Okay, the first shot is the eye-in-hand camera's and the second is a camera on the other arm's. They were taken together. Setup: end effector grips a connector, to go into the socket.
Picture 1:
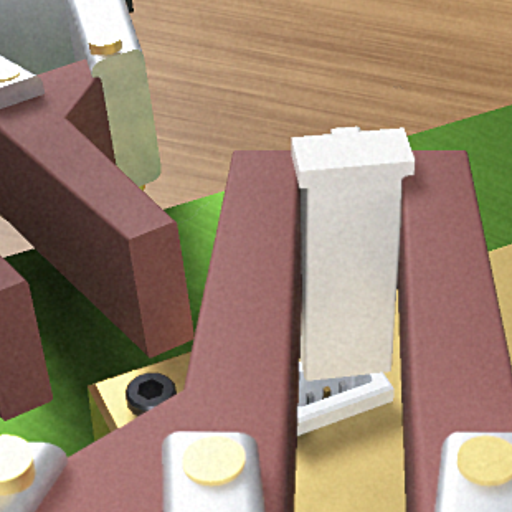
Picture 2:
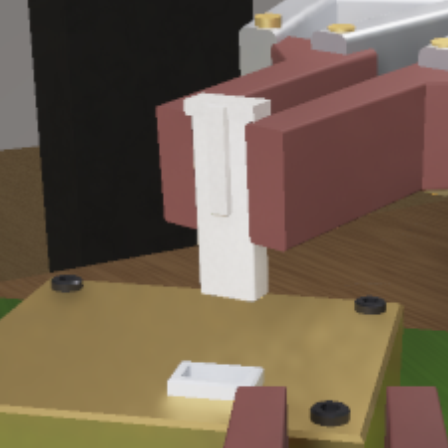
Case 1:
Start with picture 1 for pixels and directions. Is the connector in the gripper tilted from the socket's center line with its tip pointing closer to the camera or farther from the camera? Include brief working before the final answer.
Tip at [344, 362]
20 mm back along its center line: [350, 212]
If it were straight, that would be at [350, 218]
The difference has a component of 6.2 px farther from the camera
At about 7.14 px/mm, that's 6.2 / 7.14 = 0.9 mm
Its upper end leans asin(0.9 / 20) = 3° that way, so its tip points closer to the camera
So: Closer

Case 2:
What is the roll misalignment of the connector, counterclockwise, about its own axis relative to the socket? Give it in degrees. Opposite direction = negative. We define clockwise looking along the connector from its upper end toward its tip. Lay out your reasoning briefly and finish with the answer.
Across its tip, its midline runs from [301, 367] to [387, 358]
Matched to the socket, that would run from [305, 376] to [383, 349]
So it's rolled about 16° clockwise
So: -16

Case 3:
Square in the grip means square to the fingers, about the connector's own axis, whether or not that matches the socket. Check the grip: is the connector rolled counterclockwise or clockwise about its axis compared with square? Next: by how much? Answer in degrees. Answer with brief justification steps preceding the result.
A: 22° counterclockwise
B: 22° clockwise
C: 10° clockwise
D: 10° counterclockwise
Across its tip, its midline runs from [301, 367] to [387, 358]
Square in the fingers, that would run from [301, 361] to [388, 363]
So it's rolled about 10° counterclockwise
So: D

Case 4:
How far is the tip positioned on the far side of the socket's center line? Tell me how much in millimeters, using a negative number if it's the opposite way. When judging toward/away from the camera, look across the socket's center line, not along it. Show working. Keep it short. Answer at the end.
Picture 1: tip at [344, 362], socket at [327, 379]
Picture 2: tip at [234, 293], socket at [216, 373]
Let g be the gap along the axis, d the offset away from picture 1's camera, and s the offset to the right in picture 1
s ≈ 1.8 mm
In picture 1 it looks 1.8 mm out along the axis: 0.67 g + 0.74 d - 0.01 s = 1.8
In picture 2 it looks 11.4 mm out along the axis: 0.93 g - 0.28 d + 0.24 s = 11.4
Solving: g = 9.8 mm, d = -6.5 mm
So: -6.5
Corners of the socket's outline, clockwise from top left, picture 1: [279, 378], [355, 352], [374, 381], [298, 408]
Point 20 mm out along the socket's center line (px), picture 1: [330, 247]
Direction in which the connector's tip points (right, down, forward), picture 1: [-0.03, 0.74, 0.67]
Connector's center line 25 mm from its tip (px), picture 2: [228, 118]
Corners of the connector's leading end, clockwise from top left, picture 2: [200, 294], [215, 284], [269, 293], [254, 303]
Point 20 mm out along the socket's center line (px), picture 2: [213, 236]
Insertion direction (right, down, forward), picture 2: [-0.03, 0.89, 0.45]
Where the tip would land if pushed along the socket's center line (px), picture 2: [235, 357]
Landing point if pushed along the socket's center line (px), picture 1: [342, 425]

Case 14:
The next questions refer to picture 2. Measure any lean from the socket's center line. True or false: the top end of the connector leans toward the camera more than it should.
True

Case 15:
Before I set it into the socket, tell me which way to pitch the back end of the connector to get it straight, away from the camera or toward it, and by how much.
Away from the camera by 2°

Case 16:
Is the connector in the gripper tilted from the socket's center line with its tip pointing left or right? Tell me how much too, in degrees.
Right, 2°

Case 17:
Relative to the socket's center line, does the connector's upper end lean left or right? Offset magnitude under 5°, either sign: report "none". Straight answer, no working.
none

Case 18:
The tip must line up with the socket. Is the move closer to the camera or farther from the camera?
Closer

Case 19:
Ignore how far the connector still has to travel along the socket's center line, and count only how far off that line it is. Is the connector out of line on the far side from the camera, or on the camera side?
On the far side from the camera, 6.1 mm.
